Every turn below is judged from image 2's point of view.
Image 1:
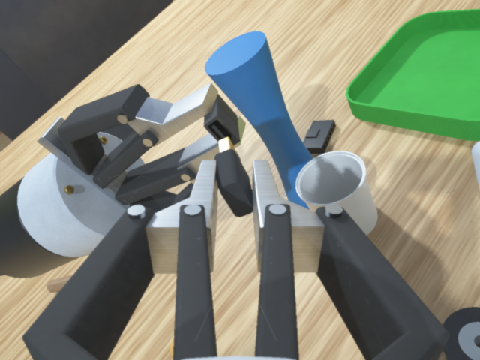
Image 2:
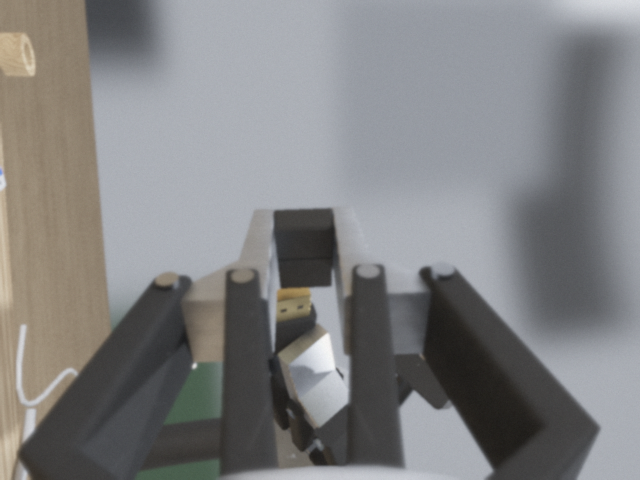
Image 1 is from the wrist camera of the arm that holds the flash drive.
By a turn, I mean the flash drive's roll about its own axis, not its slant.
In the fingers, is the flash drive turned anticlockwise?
No
